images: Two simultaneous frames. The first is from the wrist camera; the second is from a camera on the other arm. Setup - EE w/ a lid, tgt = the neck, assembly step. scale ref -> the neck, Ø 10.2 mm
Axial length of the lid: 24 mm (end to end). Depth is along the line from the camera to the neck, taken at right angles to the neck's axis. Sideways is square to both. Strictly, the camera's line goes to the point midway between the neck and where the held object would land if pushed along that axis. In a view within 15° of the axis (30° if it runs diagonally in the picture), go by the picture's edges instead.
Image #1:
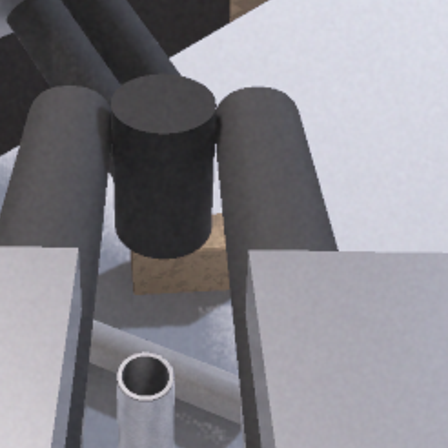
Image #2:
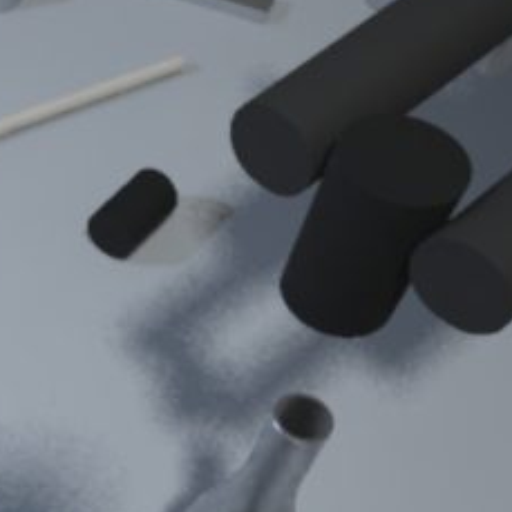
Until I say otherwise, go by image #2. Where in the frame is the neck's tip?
(303, 417)

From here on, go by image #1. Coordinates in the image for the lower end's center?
(163, 225)

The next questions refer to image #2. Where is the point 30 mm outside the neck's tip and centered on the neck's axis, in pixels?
(368, 298)

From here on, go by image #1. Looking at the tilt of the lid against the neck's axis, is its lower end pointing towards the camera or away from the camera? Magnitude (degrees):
0.0°

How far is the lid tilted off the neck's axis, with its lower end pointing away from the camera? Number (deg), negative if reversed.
0.0

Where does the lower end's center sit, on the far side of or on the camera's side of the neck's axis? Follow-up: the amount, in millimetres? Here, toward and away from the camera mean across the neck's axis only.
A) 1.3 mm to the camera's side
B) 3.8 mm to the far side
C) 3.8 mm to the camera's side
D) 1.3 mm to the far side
B

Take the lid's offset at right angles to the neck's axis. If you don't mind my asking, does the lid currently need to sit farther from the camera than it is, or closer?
closer

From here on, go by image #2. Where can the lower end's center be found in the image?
(335, 294)

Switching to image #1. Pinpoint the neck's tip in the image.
(145, 375)

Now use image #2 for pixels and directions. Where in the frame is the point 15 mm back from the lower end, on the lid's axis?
(375, 214)

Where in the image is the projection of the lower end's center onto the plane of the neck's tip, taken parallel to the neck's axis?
(274, 417)

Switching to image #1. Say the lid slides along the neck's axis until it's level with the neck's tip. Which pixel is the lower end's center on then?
(163, 357)

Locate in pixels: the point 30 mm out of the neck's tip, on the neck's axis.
(143, 246)

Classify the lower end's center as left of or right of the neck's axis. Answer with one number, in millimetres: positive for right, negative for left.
3.1

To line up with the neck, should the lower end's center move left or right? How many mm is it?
3.1 mm left
